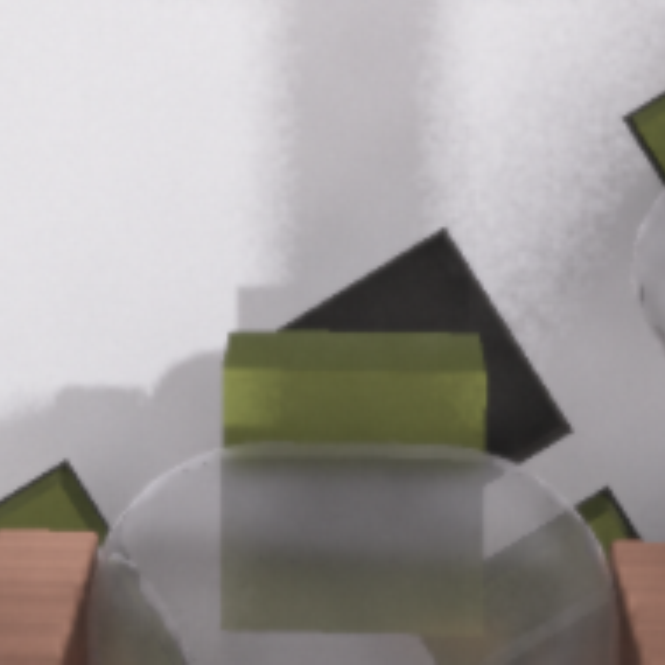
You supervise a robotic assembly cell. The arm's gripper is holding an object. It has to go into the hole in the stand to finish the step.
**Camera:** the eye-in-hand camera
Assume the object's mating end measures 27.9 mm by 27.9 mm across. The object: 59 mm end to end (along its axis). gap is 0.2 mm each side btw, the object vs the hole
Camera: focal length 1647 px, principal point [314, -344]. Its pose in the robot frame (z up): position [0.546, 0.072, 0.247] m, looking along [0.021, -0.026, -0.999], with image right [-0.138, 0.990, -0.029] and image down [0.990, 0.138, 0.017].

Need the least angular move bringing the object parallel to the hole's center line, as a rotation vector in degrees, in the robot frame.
[0, 0, 0]

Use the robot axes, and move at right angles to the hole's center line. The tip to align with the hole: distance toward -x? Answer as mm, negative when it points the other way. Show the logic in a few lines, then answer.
Move to the right ≈ 6.5 mm, along [-0.16, 0.99, 0.00]
Move further from the camera ≈ 3.0 mm, along [0.99, 0.16, 0.00]
x: 6.5 × -0.16 + 3.0 × 0.99 = 1.9 mm
=> -1.9

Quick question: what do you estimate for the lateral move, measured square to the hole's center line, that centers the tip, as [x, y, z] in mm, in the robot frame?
[1.9, 6.9, 0.0]

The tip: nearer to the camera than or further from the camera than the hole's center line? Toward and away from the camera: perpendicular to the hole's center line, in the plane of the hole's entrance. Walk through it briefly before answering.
Tip at [353, 450], hole at [406, 391]
Gap along the axis ≈ 20.4 mm
Pushed straight in, it lands at [354, 368]
Its miss has a component of 23.7 px nearer to the camera
Scale that way ≈ 7.96 px/mm
Offset = 23.7 / 7.96 = 3.0 mm
=> Nearer

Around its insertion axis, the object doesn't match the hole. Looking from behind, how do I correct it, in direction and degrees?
Counter-clockwise by 32°

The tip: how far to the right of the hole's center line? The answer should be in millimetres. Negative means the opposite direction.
-6.5

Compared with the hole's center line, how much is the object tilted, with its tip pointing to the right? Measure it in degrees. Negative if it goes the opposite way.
0
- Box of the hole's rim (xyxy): [251, 237, 563, 545]
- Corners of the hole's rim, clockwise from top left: [251, 354], [442, 237], [563, 428], [371, 545]
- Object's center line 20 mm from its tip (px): [352, 548]
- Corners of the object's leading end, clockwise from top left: [235, 331], [471, 334], [470, 569], [235, 564]
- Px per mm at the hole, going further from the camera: 8.0
